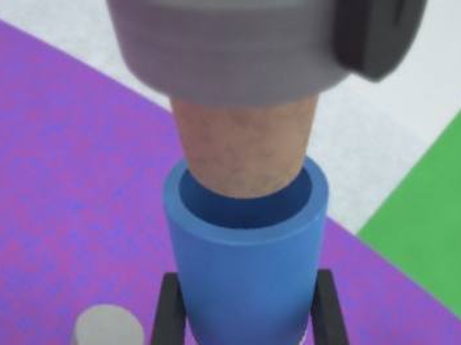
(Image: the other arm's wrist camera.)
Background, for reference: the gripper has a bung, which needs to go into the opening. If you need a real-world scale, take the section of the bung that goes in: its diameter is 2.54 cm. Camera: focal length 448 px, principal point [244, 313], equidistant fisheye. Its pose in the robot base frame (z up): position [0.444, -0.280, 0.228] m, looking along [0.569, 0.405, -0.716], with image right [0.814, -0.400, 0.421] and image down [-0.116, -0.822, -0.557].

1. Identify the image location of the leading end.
[245, 148]
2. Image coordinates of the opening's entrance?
[245, 182]
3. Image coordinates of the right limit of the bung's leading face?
[305, 148]
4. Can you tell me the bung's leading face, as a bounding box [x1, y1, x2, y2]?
[185, 106, 305, 197]
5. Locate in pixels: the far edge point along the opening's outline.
[244, 145]
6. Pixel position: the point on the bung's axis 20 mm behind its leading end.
[243, 73]
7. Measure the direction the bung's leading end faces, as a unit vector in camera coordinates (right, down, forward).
[0.01, 0.31, 0.95]
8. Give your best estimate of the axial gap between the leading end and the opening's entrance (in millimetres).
4.8
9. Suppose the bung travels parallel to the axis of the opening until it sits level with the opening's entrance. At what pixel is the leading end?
[245, 167]
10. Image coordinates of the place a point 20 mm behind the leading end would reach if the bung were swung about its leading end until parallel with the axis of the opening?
[242, 55]
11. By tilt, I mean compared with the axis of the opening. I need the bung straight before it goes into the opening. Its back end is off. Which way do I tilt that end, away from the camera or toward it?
Away from the camera.
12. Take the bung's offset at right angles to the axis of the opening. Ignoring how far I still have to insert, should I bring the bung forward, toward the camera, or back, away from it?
I should bring it forward.
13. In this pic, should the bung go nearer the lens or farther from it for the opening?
Nearer
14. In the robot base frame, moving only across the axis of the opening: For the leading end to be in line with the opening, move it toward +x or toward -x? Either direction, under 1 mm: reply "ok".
-x
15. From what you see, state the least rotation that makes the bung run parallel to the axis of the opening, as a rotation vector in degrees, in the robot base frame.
[-13, 6, -7]
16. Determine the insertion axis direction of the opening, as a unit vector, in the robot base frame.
[0.42, -0.13, -0.90]
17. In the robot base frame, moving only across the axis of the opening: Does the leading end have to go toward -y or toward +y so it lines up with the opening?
-y
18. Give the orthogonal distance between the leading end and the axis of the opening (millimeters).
4.9
